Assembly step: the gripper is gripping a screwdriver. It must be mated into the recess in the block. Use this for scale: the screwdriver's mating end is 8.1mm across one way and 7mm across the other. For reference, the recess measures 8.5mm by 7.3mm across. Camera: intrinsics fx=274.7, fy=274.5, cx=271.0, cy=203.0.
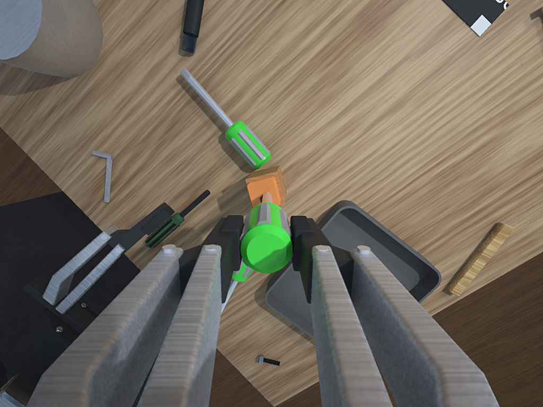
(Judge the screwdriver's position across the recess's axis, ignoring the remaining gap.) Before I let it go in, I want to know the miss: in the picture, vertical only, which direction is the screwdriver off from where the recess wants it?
Up
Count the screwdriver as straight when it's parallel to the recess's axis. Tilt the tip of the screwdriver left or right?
Right
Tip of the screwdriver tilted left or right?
Left
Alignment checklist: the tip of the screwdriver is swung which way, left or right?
left
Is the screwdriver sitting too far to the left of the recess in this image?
No
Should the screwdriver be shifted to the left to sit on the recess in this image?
Yes
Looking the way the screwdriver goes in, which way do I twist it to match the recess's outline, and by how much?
Counterclockwise, 15°
